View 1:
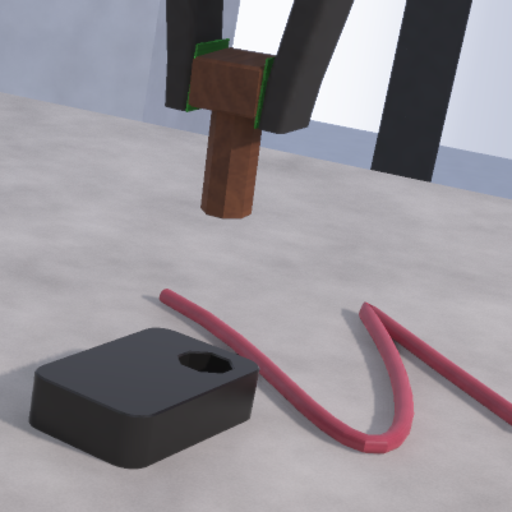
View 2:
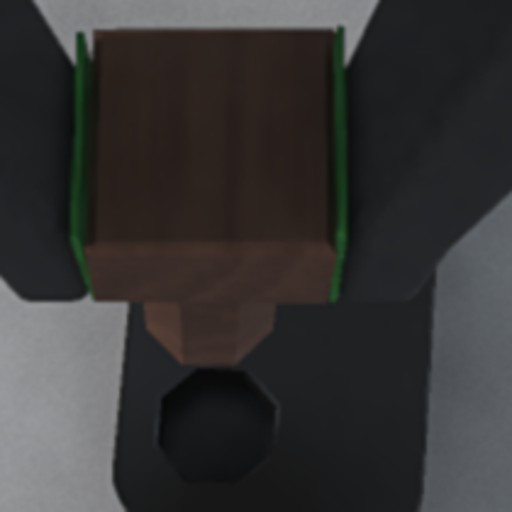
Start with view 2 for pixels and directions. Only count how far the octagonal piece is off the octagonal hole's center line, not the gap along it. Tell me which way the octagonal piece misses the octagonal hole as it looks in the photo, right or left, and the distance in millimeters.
Right, 0.6 millimeters
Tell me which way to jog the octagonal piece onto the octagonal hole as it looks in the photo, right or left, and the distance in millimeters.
Left, 0.6 millimeters
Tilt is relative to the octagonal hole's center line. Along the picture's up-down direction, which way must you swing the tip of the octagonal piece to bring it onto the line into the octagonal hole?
Upward
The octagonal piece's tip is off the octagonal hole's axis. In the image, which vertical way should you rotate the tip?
Up
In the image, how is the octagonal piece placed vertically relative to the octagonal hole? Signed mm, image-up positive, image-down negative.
+3.9 mm
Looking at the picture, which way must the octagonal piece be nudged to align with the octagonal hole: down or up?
Down
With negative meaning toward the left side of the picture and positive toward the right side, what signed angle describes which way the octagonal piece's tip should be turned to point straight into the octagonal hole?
+2°
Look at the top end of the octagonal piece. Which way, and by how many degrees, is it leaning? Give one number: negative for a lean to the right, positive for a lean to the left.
-2°
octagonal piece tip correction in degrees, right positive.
2
